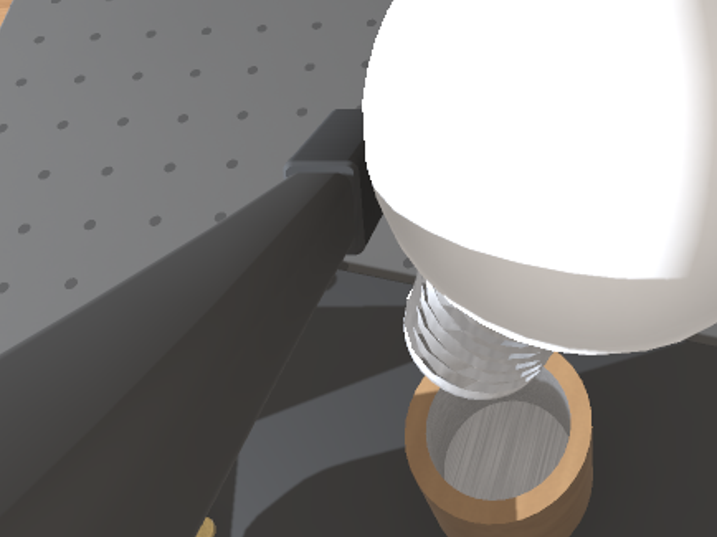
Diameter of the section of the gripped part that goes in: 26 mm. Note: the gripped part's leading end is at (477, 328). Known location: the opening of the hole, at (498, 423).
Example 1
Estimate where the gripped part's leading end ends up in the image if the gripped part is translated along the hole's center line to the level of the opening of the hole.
(492, 392)
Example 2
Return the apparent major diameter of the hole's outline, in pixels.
151 px
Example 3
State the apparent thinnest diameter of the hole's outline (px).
140 px
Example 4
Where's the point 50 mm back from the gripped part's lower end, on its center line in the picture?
(575, 158)
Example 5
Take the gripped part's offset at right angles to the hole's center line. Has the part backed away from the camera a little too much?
Yes
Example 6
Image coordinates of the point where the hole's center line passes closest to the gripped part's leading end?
(483, 363)
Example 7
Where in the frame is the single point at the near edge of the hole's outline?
(516, 496)
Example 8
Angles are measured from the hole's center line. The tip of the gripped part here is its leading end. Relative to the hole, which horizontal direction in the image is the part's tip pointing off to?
Left
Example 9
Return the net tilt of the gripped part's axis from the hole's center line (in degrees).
21°
